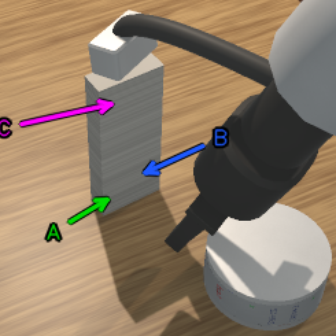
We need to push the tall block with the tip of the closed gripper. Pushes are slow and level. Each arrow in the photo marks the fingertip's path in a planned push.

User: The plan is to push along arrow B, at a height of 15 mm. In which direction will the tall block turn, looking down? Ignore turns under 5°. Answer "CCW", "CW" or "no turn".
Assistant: no turn
